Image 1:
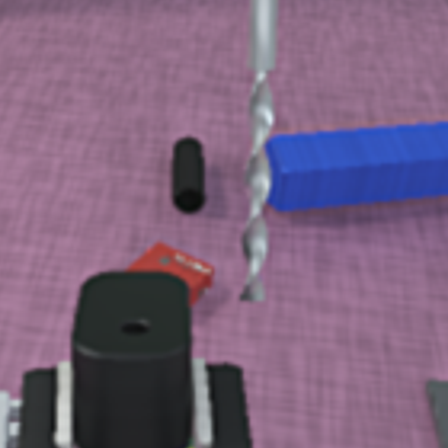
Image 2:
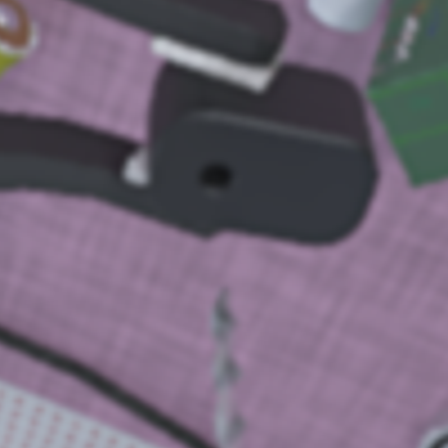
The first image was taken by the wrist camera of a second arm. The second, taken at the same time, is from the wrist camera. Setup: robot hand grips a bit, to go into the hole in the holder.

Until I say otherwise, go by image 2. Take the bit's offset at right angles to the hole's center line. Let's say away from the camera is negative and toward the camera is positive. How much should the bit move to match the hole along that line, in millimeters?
+16.8 mm

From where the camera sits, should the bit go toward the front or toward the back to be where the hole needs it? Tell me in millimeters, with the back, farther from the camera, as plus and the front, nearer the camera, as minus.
-16.8 mm
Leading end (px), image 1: (252, 299)
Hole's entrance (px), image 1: (134, 326)
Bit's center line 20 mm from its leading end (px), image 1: (257, 160)
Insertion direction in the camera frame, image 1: [0.01, 0.93, 0.36]
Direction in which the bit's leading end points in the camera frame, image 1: [0.01, 0.93, 0.36]
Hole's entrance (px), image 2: (216, 178)
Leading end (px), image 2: (223, 297)
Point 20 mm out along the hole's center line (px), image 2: (223, 283)
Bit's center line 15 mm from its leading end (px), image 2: (228, 378)
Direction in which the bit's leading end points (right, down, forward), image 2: [-0.04, -0.67, 0.75]
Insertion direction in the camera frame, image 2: [-0.04, -0.67, 0.75]
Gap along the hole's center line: 1.9 mm
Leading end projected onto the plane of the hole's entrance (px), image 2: (222, 288)
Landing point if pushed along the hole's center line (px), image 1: (251, 311)

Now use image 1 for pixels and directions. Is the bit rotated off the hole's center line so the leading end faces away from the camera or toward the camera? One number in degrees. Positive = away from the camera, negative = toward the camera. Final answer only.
0
